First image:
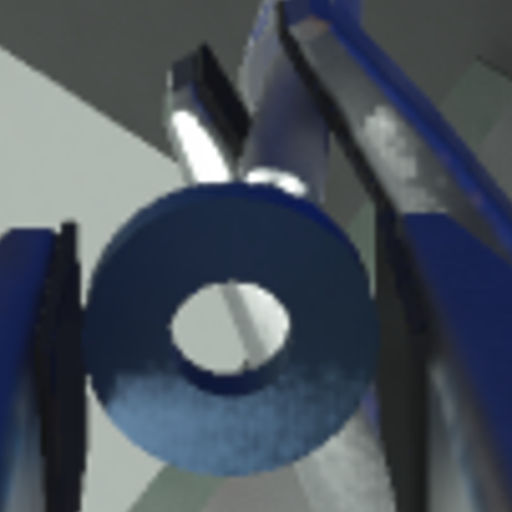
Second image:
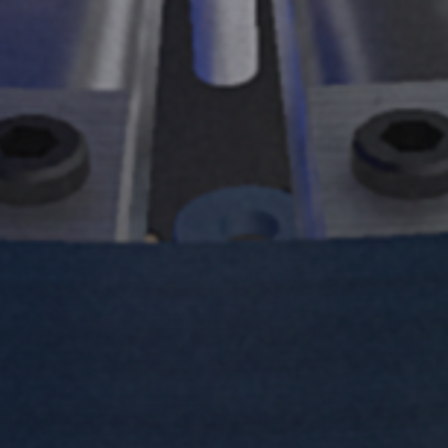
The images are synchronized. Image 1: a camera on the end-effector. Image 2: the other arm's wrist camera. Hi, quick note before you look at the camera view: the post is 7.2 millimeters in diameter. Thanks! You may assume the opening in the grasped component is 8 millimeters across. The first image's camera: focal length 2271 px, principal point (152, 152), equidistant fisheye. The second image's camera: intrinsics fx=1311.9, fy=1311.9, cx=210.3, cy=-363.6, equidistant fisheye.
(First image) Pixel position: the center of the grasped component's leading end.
(229, 317)
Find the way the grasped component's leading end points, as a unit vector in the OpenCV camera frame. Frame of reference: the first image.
[0.01, -0.28, 0.96]
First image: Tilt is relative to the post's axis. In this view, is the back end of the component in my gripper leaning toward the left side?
No
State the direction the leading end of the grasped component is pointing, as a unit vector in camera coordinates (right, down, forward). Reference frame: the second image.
[0.00, -0.98, -0.18]
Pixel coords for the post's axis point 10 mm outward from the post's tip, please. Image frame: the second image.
(229, 133)
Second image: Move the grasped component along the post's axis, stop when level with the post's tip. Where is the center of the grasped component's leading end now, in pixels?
(242, 64)
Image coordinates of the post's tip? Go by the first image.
(275, 213)
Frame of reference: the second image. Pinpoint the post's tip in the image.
(226, 67)
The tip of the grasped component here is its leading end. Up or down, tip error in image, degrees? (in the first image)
Up 4°
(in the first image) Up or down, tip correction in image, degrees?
Down 4°
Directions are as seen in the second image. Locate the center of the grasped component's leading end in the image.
(248, 226)
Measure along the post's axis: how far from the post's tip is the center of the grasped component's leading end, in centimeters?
2.6 cm
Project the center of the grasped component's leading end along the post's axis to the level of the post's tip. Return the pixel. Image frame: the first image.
(251, 221)
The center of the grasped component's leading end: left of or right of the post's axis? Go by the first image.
Left
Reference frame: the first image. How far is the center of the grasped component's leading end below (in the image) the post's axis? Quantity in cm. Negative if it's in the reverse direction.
+0.1
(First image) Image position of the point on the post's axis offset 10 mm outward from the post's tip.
(269, 246)
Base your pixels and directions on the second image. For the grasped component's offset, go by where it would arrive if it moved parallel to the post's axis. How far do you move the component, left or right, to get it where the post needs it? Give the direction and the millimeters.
2 mm left
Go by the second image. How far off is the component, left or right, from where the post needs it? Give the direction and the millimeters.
2 mm right
